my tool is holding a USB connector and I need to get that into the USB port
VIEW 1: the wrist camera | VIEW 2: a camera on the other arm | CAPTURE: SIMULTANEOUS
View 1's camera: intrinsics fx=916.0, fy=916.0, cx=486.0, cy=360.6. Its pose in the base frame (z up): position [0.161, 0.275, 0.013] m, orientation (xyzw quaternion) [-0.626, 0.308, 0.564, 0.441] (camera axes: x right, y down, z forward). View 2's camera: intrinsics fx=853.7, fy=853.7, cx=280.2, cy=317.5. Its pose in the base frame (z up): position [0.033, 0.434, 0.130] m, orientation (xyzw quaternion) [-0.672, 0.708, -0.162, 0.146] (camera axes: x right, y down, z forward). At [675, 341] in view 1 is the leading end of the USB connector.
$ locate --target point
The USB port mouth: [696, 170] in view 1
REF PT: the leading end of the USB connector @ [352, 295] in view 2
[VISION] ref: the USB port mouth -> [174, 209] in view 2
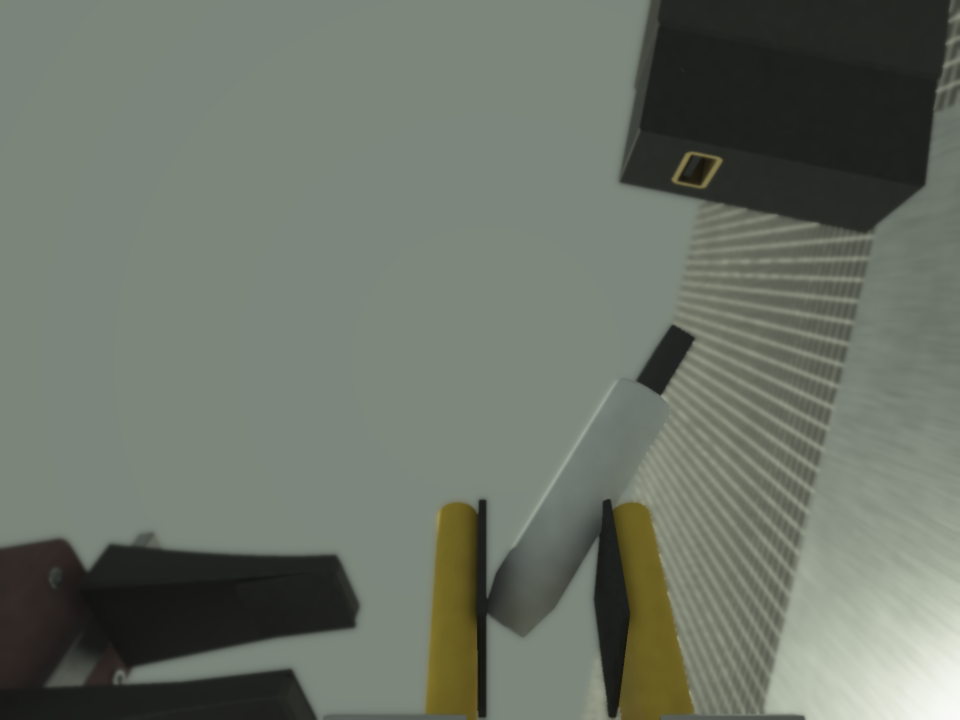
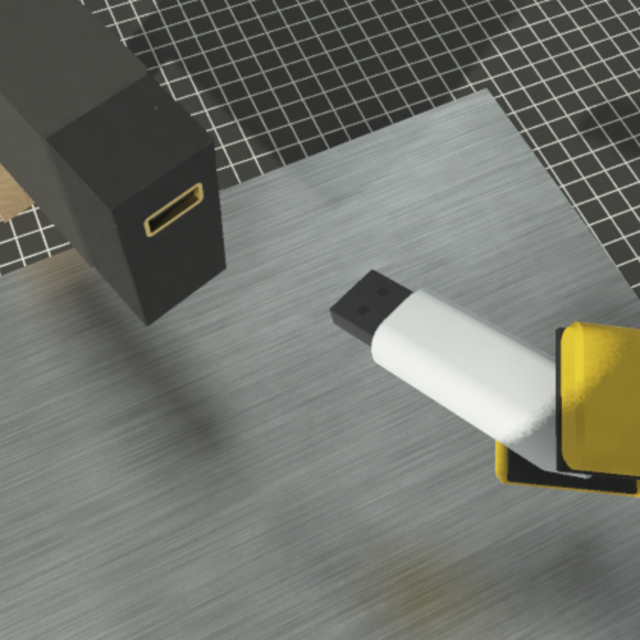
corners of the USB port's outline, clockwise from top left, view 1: [691, 153], [718, 159], [701, 186], [676, 181]
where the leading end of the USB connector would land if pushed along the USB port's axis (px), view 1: [710, 137]
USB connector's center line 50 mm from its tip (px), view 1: [514, 605]
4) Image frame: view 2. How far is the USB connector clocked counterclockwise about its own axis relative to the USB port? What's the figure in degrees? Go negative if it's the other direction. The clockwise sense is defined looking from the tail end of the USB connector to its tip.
1
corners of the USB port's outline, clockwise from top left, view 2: [147, 220], [197, 185], [199, 199], [150, 233]
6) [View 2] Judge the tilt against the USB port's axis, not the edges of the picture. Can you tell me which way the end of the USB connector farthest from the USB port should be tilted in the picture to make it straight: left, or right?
Left
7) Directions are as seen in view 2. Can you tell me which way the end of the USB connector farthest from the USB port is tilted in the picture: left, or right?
Right
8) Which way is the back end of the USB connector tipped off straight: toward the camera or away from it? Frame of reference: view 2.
The back end is tipped toward the camera.
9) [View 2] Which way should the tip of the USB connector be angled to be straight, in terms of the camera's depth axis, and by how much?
Toward the camera, 18°
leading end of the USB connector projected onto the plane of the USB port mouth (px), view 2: [227, 170]
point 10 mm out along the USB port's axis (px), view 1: [687, 219]
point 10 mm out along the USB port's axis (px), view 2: [206, 243]
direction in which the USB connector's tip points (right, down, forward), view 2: [-0.67, -0.44, 0.59]
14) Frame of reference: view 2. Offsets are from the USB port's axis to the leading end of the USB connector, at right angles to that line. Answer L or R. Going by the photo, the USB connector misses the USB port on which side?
R
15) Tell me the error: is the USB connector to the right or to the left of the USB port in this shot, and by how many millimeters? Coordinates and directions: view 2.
To the right, 13.0 millimeters
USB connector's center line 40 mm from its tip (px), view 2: [533, 403]
